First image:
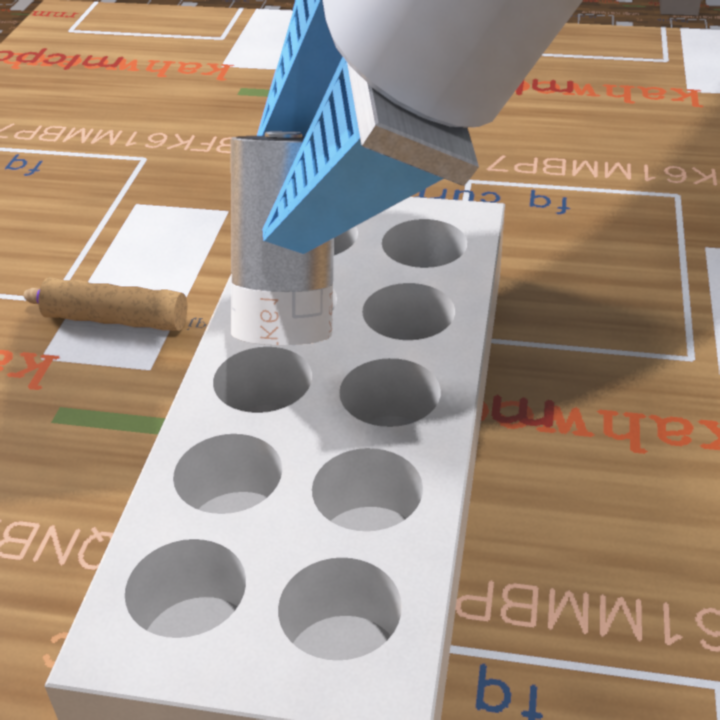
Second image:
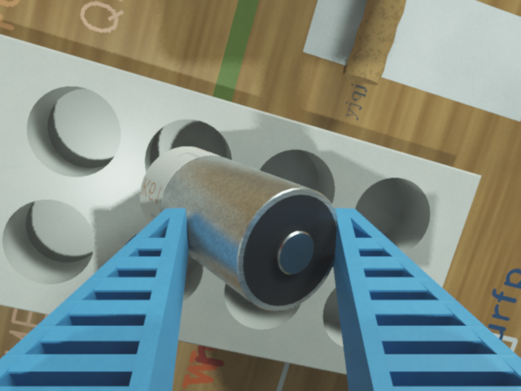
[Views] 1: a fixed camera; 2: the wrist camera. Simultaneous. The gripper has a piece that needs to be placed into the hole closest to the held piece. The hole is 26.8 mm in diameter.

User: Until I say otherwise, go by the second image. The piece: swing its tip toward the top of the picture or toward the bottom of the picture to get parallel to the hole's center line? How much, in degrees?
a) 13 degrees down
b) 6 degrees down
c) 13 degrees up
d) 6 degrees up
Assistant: b

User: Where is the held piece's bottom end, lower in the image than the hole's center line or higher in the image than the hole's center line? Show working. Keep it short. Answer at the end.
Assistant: Tip at (183, 192), hole at (188, 162)
Gap along the axis ≈ 15.9 mm
Pushed straight in, it lands at (184, 183)
Its miss has a component of 20.6 px toward the bottom of the picture
Scale that way ≈ 3.21 px/mm
Offset = 20.6 / 3.21 = 6.4 mm
=> lower

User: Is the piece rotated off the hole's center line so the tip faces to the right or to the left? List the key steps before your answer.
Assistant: Tip at (183, 192)
50 mm back along its center line: (293, 251)
If it were straight, that would be at (180, 238)
The difference has a component of 114.6 px to the right
At about 5.22 px/mm, that's 114.6 / 5.22 = 22.0 mm
Its tail end leans asin(22.0 / 50) = 26° that way, so its tip points to the left
=> left
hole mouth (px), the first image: (262, 378)
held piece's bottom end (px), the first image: (282, 334)
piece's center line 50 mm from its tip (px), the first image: (283, 137)
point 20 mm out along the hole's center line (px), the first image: (255, 320)
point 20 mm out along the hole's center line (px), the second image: (188, 171)
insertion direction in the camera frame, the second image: [-0.14, -0.18, 0.97]
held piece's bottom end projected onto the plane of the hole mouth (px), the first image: (286, 380)

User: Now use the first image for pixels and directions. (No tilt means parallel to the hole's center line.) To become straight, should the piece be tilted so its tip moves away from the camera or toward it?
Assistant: It should be tilted so its tip moves away from the camera.

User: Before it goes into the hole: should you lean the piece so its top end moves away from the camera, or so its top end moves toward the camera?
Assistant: toward
